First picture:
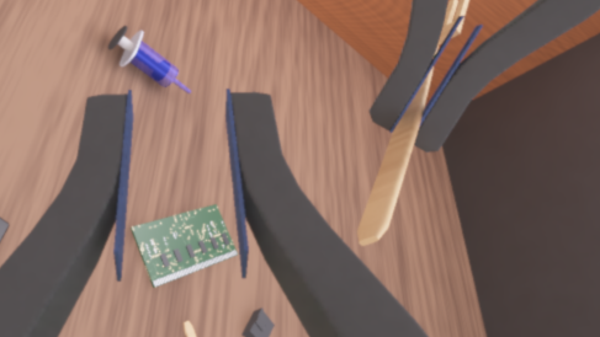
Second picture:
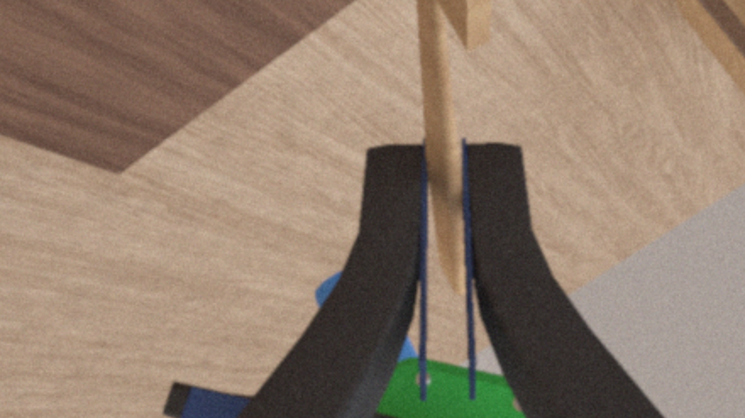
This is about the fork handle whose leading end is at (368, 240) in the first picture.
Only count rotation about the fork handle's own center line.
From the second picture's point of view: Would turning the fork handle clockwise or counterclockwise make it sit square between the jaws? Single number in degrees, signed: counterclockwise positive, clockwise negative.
-26
